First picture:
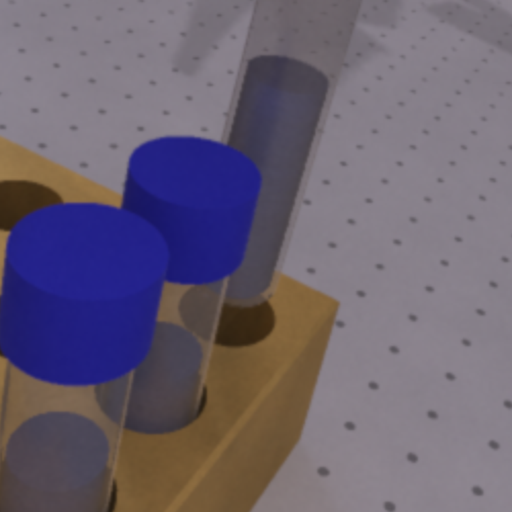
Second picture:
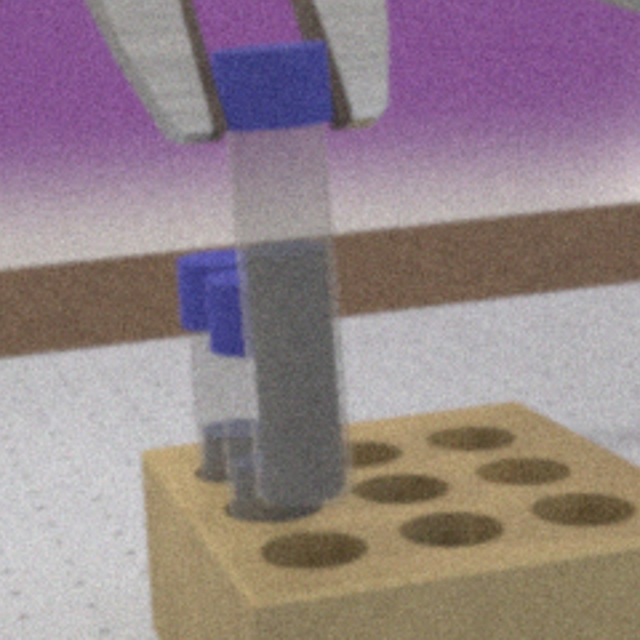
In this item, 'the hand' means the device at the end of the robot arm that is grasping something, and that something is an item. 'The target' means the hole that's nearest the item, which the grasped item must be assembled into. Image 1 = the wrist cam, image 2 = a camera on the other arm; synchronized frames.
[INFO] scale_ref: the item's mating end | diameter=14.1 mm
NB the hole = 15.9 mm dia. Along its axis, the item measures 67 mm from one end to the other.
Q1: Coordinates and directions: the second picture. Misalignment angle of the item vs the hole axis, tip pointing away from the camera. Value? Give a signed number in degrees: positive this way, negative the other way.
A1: 2

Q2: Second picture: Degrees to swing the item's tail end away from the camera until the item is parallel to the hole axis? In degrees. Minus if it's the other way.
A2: 2

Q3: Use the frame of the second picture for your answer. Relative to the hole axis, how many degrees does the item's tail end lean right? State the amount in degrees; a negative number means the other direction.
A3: -1

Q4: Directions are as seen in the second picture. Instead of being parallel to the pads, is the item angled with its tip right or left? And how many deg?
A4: Right, 2 degrees

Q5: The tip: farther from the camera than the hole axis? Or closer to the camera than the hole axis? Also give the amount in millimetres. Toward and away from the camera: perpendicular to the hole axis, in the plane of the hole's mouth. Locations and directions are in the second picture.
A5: Farther, 1 mm

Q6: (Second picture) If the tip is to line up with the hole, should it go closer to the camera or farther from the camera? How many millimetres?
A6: Closer, 1 mm
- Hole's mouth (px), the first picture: (227, 312)
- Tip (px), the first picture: (231, 280)
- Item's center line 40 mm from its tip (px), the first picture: (293, 54)
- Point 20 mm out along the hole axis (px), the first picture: (251, 210)
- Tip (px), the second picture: (305, 495)
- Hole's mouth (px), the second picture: (313, 549)
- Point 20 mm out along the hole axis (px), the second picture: (304, 413)
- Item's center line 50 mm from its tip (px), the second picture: (277, 159)
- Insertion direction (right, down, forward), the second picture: [0.07, 1.00, 0.00]
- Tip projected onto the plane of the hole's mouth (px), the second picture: (309, 546)
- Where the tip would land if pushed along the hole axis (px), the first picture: (223, 317)

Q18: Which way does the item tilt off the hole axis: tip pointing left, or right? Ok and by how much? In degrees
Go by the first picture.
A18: Left, 2 degrees

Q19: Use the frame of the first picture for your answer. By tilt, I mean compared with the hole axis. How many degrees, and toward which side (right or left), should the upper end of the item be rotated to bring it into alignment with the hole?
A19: 2° to the left
